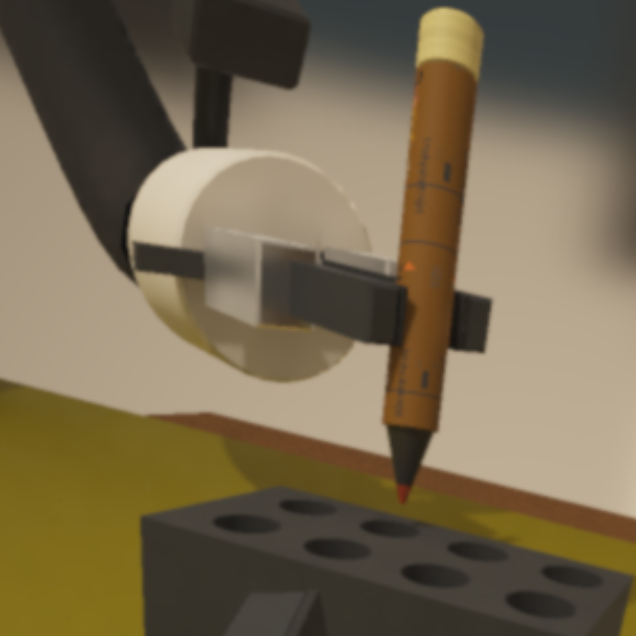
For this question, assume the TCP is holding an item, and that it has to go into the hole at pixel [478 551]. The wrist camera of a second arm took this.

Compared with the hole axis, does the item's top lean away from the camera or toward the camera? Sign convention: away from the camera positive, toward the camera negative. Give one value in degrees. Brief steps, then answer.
If it were straight, the item would be seen about 76° from end-on
It's seen about 88° from end-on
Its top leans 88 - 76 = 12° away from the camera, so its leading end points toward the camera
Answer: 12
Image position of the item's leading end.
(402, 503)
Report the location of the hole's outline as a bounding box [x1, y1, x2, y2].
[447, 542, 508, 561]
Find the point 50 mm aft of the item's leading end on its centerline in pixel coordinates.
(419, 340)
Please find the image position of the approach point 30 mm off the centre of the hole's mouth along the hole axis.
(492, 454)
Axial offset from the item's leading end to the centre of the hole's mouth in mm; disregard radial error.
7.9 mm
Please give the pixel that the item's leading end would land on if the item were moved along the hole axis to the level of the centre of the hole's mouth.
(399, 527)
